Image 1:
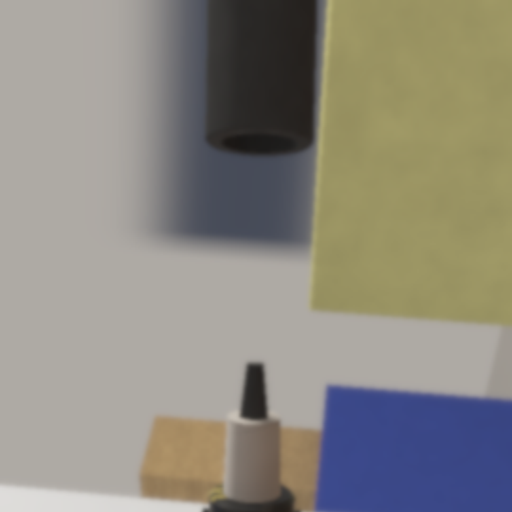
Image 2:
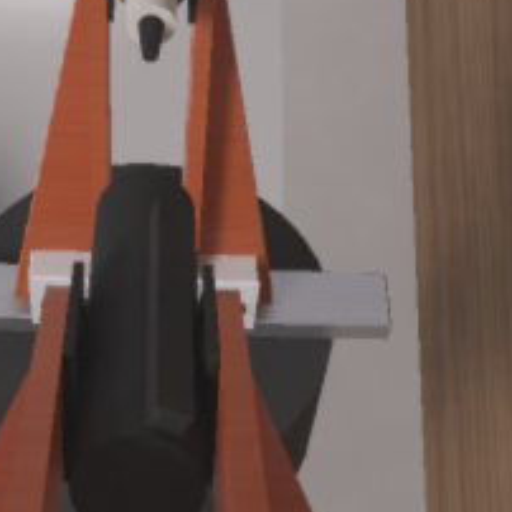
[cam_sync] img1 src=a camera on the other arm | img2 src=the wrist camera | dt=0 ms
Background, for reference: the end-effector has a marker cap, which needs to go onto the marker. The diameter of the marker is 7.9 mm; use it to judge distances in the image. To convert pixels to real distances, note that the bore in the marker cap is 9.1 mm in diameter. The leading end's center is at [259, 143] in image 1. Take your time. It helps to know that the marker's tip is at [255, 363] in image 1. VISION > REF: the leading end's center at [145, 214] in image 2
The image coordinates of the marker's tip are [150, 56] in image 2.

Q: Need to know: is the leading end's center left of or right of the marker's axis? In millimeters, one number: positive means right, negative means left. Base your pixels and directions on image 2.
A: -0.1
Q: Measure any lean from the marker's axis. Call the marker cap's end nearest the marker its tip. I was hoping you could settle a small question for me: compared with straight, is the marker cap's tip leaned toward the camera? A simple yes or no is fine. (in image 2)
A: No
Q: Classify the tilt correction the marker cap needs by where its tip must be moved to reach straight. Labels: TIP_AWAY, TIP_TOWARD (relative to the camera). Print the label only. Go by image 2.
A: TIP_TOWARD
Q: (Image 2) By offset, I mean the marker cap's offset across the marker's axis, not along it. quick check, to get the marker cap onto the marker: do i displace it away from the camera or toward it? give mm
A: toward the camera, 4.4 mm
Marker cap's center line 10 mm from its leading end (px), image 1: [261, 55]
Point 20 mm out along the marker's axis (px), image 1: [259, 205]
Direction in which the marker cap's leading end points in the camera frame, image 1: [-0.02, 1.00, 0.09]
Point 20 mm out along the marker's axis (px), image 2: [148, 150]
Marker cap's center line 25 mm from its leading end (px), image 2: [142, 325]
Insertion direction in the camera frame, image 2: [0.00, -0.71, 0.71]
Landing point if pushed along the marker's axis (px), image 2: [148, 81]
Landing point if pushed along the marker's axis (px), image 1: [254, 371]
